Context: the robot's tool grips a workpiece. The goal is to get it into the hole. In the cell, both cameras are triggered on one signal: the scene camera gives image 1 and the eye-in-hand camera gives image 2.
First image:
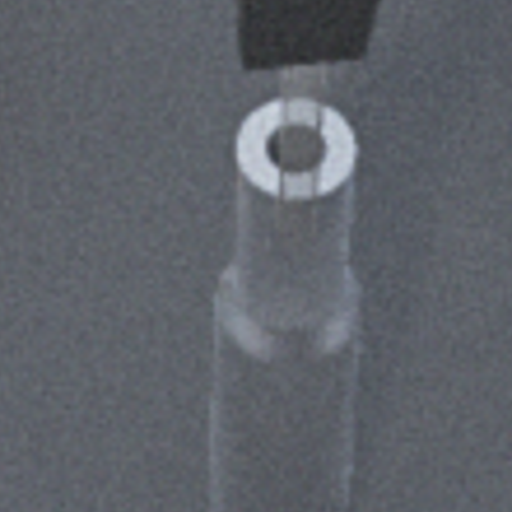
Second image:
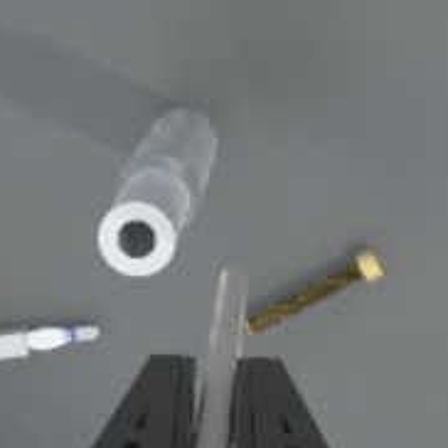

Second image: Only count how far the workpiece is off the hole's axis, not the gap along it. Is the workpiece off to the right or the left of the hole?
It's off to the right.
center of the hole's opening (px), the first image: [296, 148]
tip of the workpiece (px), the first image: [296, 231]
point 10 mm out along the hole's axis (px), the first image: [298, 103]
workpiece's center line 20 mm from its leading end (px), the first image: [300, 138]
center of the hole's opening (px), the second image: [136, 239]
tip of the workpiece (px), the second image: [233, 279]
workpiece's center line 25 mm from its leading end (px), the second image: [227, 330]
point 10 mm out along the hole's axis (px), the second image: [129, 255]
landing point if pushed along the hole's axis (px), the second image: [236, 259]
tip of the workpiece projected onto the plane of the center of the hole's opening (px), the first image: [293, 282]
